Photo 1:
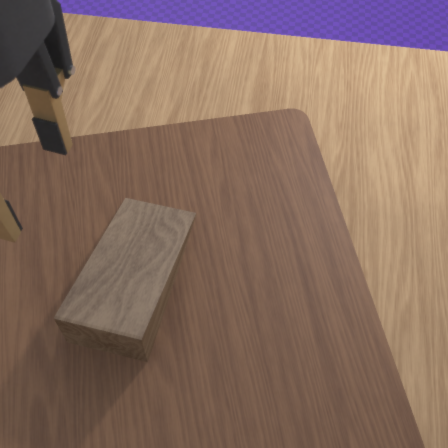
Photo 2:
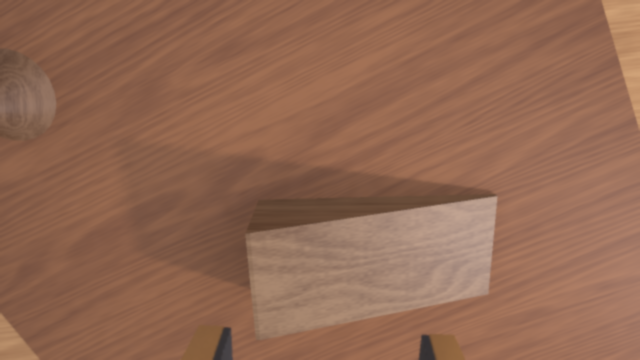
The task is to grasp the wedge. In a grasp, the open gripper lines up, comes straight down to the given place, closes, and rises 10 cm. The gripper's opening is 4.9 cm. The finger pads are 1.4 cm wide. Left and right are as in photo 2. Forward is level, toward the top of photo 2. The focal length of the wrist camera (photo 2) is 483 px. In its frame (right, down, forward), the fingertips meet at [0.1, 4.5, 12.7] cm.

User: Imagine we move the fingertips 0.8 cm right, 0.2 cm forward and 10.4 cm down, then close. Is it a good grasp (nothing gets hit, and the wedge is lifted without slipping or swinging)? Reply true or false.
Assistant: false

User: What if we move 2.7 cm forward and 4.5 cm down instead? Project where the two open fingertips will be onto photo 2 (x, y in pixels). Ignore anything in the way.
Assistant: [254, 191] and [402, 195]

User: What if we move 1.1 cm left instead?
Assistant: [192, 347] and [378, 354]
